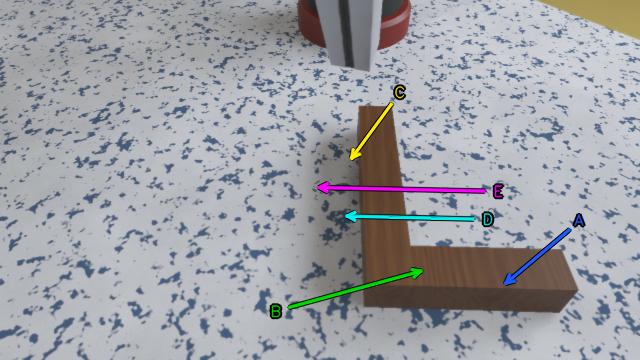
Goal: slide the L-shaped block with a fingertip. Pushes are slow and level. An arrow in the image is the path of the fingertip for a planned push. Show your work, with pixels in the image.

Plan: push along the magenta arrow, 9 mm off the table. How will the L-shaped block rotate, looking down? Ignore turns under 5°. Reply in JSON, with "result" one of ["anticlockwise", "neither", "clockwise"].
Center of mass: (412, 219)
Path: (484, 191) to (319, 187)
Looking along the push, its line passes 19 mm right of the center of mass.
Pushing on the right turns it counterclockwise.
Answer: {"result": "anticlockwise"}
